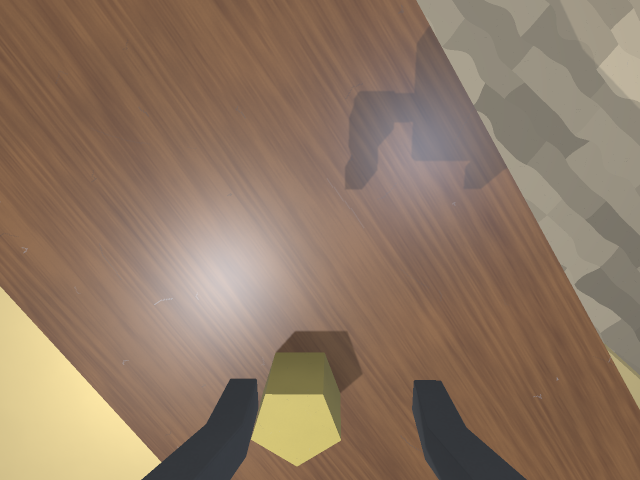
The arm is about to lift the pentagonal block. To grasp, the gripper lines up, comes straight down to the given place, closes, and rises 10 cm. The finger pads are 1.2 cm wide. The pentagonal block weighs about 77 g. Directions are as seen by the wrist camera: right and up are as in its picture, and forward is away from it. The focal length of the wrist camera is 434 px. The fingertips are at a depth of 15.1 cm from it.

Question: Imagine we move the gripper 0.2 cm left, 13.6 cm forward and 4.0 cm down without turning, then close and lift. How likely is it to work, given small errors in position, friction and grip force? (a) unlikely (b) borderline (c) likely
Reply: a
